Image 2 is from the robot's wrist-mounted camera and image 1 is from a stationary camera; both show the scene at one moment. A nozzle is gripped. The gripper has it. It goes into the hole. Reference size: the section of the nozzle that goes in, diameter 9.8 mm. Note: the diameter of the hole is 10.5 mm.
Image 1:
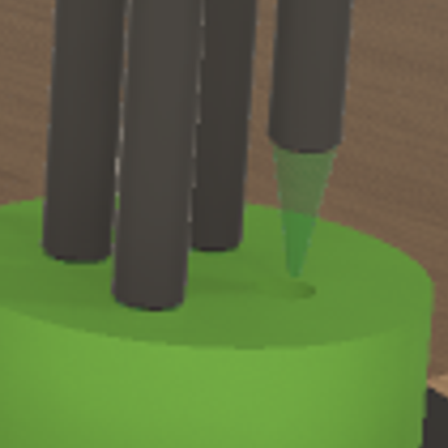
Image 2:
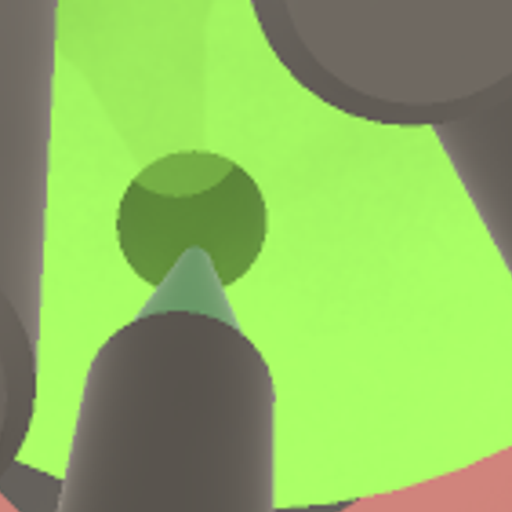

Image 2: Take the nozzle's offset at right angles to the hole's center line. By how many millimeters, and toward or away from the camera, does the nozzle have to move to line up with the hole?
1.7 mm toward the camera.
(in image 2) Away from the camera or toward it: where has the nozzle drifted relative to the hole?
Away from it
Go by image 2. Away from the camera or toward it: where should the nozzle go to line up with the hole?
Toward it
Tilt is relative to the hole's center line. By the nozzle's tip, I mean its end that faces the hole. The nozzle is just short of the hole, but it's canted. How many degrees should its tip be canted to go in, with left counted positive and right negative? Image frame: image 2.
+5°
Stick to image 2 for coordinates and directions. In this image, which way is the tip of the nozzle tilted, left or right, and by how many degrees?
Right, 5 degrees
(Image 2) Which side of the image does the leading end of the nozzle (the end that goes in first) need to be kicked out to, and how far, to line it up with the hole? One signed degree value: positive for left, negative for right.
5°
